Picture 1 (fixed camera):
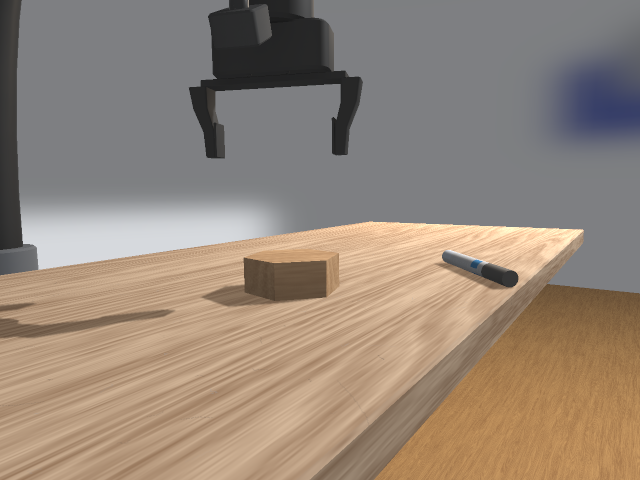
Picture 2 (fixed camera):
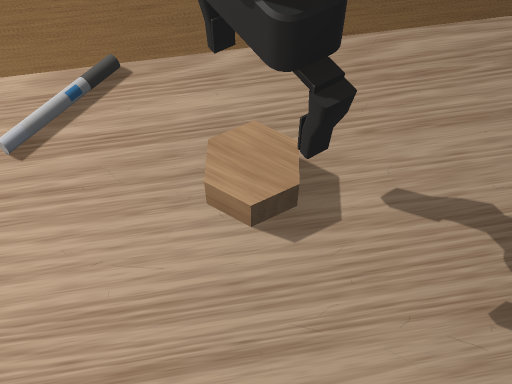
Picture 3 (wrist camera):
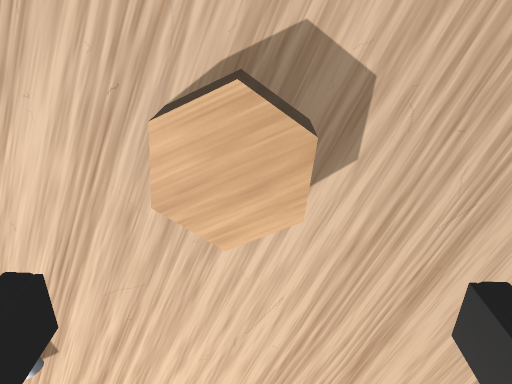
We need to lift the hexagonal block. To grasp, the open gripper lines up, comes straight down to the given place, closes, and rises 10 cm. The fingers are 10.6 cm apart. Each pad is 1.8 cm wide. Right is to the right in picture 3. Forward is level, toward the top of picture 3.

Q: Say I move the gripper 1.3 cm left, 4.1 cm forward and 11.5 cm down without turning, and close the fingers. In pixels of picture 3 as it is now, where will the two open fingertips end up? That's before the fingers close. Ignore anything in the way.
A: (122, 71) and (339, 75)

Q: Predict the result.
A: A finger catches its edge, and pushes it aside.

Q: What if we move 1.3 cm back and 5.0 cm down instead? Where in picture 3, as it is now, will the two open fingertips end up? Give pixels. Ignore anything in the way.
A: (123, 238) and (389, 243)

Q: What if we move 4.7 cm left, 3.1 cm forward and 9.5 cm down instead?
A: (37, 101) and (270, 105)

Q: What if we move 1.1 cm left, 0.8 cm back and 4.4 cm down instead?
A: (85, 235) and (367, 241)

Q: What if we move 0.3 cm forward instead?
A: (49, 292) and (461, 300)

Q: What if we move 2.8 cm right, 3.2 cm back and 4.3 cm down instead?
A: (193, 288) and (458, 293)

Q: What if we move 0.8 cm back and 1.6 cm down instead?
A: (84, 284) and (427, 291)
